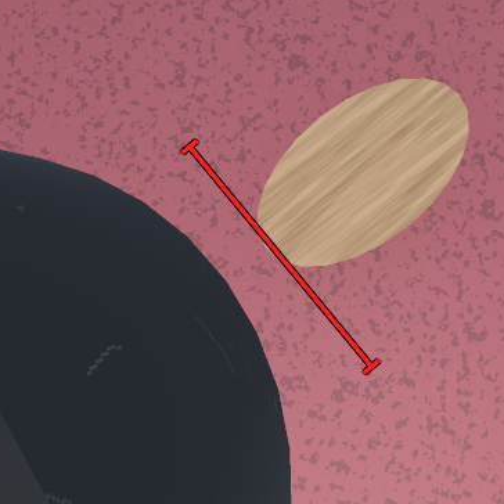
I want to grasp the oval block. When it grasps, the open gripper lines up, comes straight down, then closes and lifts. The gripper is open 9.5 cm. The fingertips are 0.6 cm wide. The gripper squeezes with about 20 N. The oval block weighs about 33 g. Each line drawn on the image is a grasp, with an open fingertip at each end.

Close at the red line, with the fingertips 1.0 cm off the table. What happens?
It slips out as the fingers close.
